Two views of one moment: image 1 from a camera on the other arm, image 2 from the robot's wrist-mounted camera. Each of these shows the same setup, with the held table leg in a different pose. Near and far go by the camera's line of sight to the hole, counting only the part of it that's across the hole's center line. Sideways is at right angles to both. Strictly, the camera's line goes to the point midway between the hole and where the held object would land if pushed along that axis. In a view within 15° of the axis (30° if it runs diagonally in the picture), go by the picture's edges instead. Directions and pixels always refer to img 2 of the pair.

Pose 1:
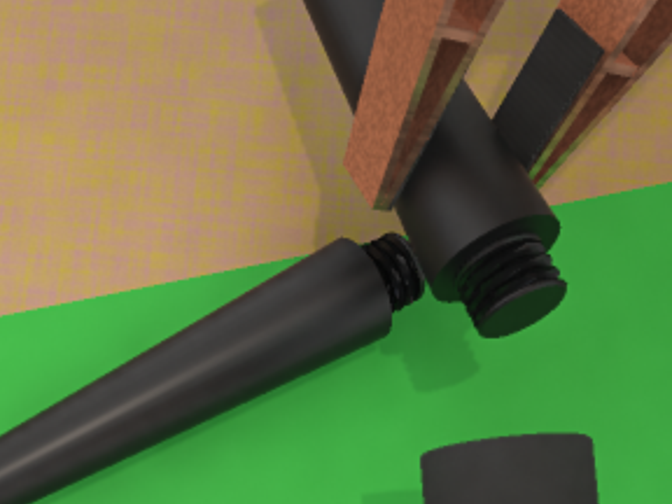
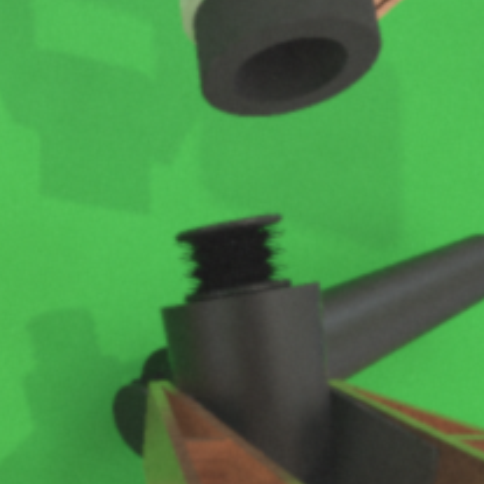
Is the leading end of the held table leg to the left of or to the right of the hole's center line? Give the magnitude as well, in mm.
Left, 11.3 mm
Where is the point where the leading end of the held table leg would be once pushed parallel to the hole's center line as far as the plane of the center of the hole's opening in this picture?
[210, 88]

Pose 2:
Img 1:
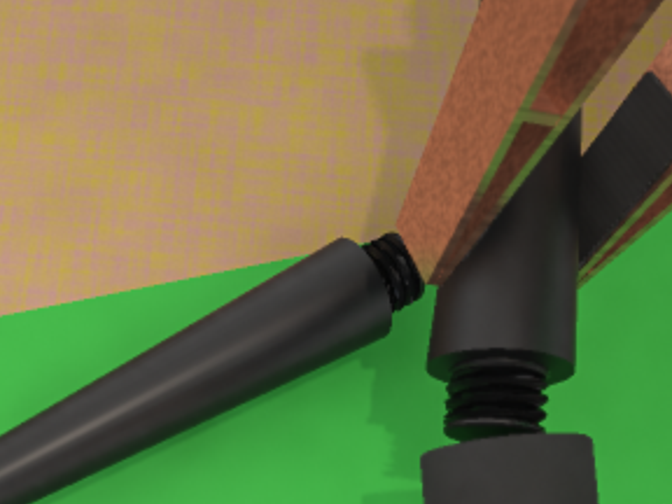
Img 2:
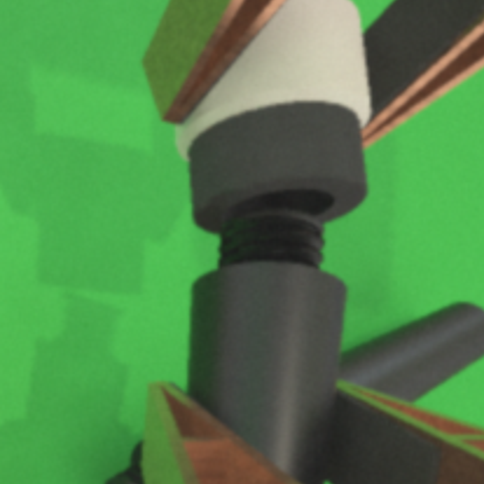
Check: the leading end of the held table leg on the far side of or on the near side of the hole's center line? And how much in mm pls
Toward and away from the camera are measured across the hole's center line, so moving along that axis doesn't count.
Far side, 2.0 mm
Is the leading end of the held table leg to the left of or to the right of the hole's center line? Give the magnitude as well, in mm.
Left, 1.1 mm
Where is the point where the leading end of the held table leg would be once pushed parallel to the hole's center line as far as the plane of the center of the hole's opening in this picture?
[270, 215]
